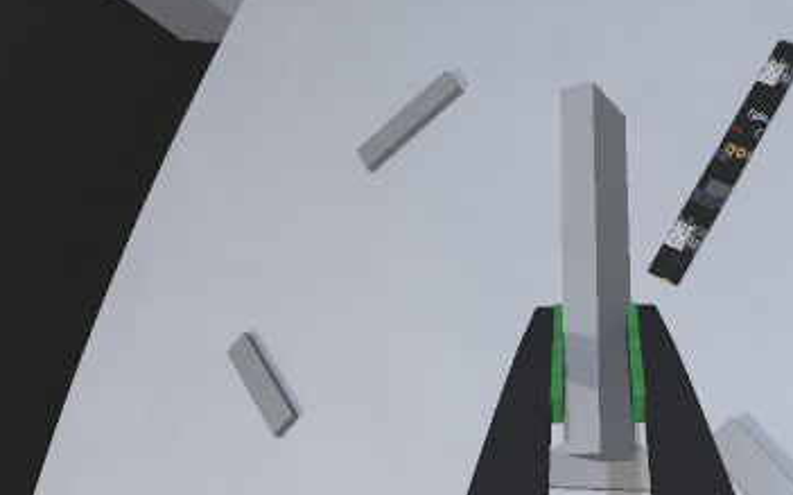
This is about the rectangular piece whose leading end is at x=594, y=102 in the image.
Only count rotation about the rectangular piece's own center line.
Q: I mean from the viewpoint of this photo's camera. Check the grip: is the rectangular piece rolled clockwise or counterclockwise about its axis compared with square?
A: counterclockwise
